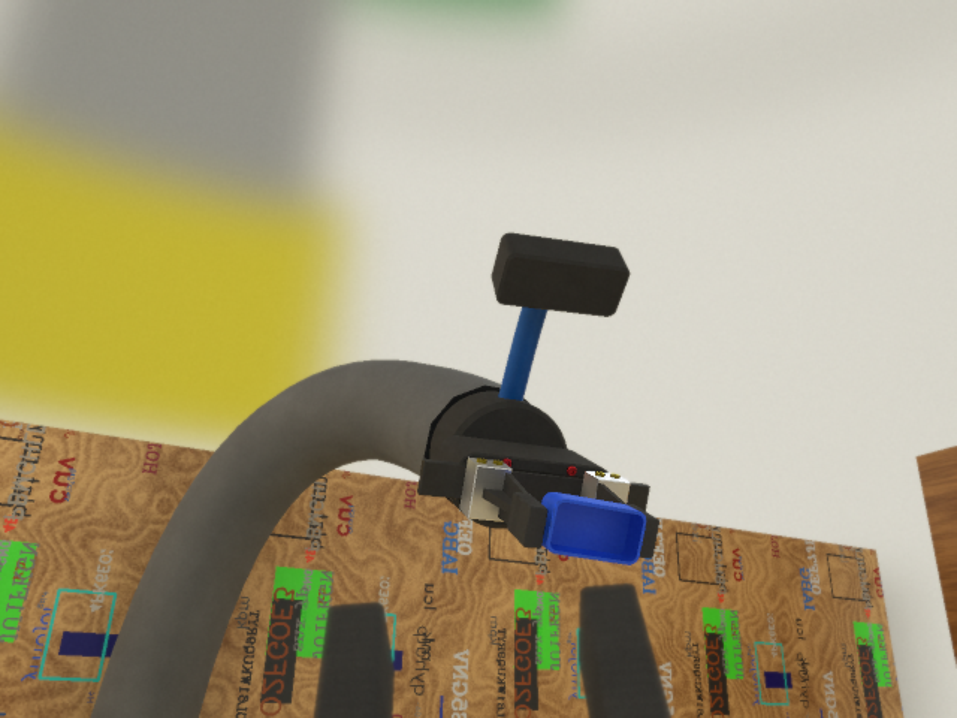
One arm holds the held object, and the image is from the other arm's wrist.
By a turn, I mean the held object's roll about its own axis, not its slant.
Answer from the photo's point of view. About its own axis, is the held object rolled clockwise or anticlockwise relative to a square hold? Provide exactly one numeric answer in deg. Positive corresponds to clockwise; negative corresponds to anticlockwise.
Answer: 4

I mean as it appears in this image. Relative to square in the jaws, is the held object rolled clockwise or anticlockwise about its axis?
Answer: clockwise

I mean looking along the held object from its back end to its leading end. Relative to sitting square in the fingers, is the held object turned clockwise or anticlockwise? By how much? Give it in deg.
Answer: anticlockwise, 4 deg
